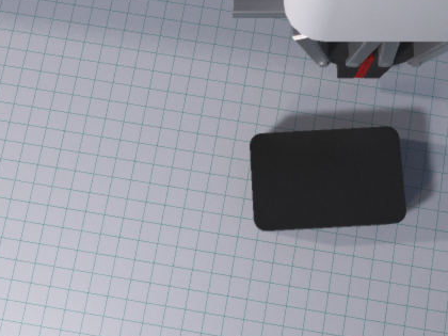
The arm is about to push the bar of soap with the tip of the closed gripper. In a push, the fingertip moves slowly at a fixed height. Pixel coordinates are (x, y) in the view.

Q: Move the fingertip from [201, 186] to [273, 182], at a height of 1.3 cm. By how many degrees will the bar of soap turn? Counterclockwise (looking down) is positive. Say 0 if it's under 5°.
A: 0
